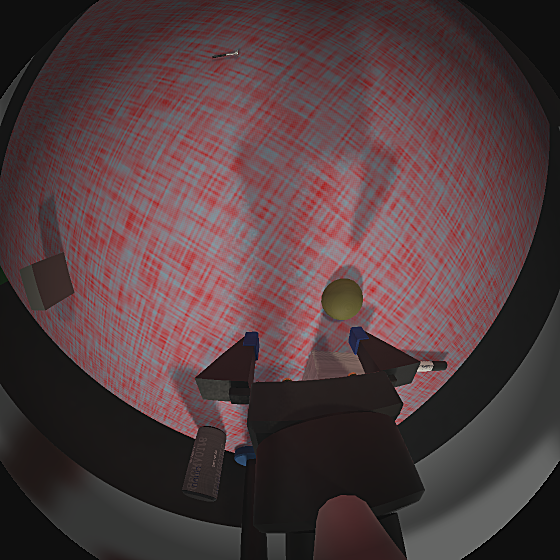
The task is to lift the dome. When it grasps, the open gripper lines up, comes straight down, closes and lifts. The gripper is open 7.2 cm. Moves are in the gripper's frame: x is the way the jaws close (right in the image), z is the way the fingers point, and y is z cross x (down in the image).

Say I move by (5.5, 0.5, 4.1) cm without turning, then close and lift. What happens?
It slips out of the fingers as they lift.
